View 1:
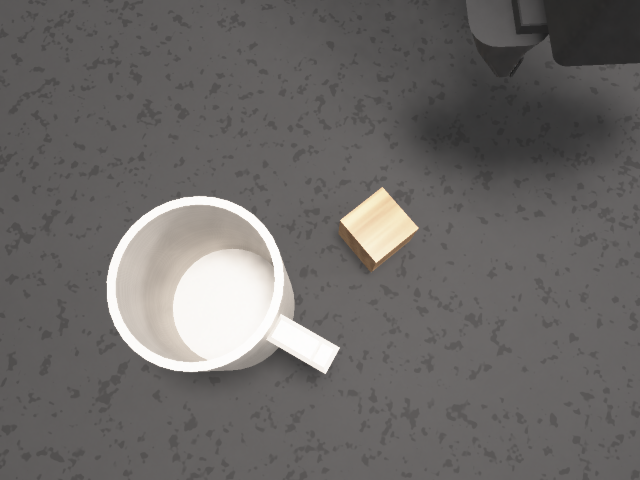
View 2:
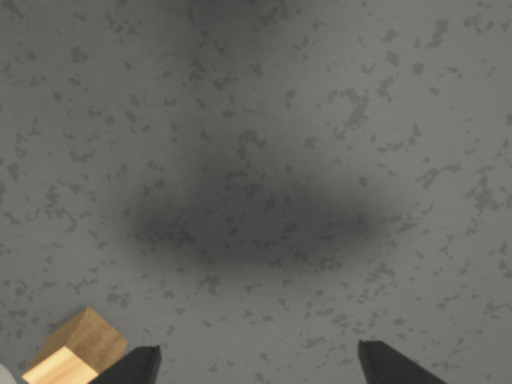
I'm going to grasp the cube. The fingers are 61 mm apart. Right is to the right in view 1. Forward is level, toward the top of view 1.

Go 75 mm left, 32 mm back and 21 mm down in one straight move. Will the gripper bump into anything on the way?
No
